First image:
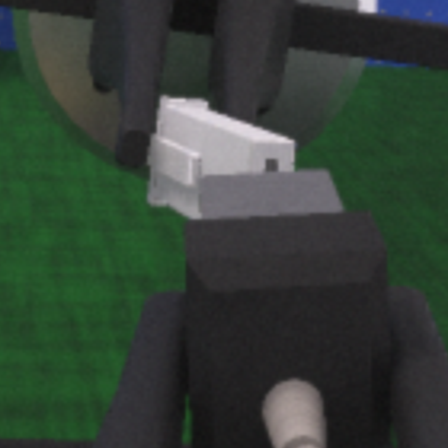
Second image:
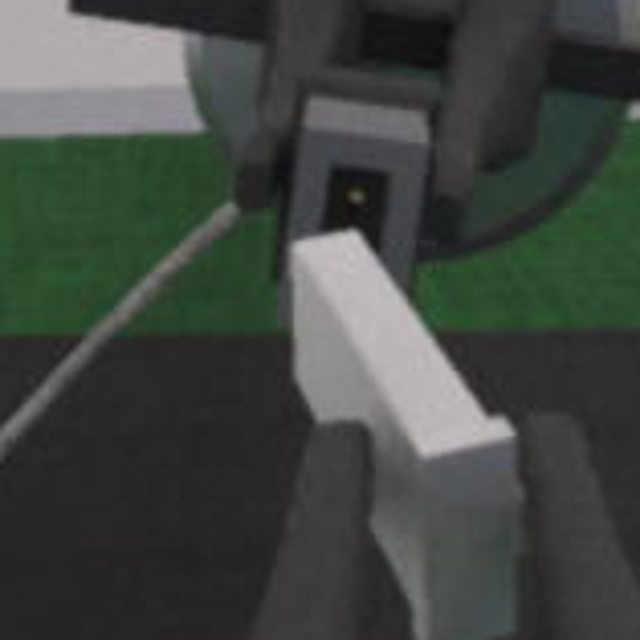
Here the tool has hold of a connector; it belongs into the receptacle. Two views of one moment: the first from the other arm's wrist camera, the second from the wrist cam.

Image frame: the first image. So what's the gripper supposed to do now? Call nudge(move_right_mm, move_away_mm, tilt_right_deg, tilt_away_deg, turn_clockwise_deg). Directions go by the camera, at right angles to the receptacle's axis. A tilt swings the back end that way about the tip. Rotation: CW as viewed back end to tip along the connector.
nudge(-1.7, -0.3, 21, -3, 11)

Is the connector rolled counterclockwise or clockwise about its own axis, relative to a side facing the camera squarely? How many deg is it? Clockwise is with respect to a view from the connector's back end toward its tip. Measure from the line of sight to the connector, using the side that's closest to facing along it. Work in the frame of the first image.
19° clockwise

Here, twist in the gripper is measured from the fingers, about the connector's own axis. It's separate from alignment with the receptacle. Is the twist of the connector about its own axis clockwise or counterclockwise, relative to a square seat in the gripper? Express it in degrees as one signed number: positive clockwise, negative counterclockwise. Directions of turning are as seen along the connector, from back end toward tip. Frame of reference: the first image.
1
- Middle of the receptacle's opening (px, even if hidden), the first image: [266, 270]
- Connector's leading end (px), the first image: [268, 195]
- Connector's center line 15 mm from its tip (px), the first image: [217, 170]
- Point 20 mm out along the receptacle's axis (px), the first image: [252, 194]
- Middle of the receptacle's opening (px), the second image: [352, 233]
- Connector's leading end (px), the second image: [326, 304]
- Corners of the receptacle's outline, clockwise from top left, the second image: [330, 162], [392, 171], [373, 303], [311, 295]
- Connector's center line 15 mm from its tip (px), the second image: [388, 409]
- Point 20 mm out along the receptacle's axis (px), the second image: [347, 310]
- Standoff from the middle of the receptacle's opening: 19 mm
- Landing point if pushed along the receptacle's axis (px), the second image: [333, 230]
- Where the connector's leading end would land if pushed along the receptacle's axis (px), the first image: [285, 268]

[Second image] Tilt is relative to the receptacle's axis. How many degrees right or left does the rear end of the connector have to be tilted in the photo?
20° left.

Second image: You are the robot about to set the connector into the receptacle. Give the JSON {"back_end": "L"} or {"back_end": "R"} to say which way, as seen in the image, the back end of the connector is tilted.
{"back_end": "R"}
